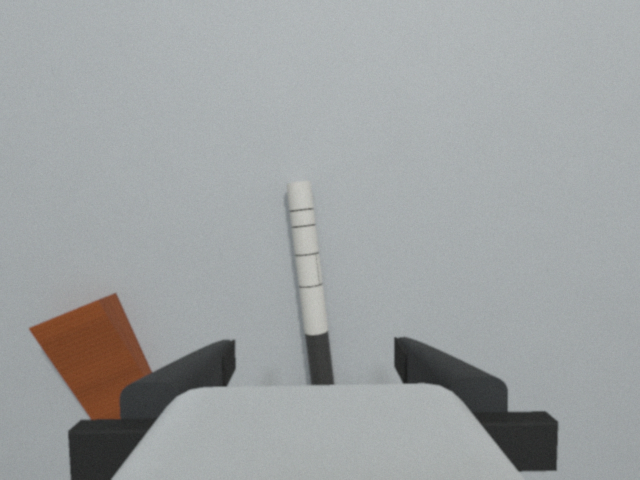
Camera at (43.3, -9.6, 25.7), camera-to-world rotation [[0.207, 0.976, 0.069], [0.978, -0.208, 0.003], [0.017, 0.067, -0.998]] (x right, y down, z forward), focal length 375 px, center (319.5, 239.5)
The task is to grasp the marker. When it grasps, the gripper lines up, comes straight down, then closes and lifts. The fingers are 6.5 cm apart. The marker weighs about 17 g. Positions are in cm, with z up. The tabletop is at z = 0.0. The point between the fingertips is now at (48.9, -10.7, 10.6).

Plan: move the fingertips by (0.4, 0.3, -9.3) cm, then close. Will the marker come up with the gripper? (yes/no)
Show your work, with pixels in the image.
Open fingertips: (270, 306) and (368, 305)
Their height above the table: 1.3 cm
Way in: clear.
The fingers overlap it by 0.3 cm from their tips.
They meet a corner or a slope.
That's too steep for friction to hold.
Answer: no
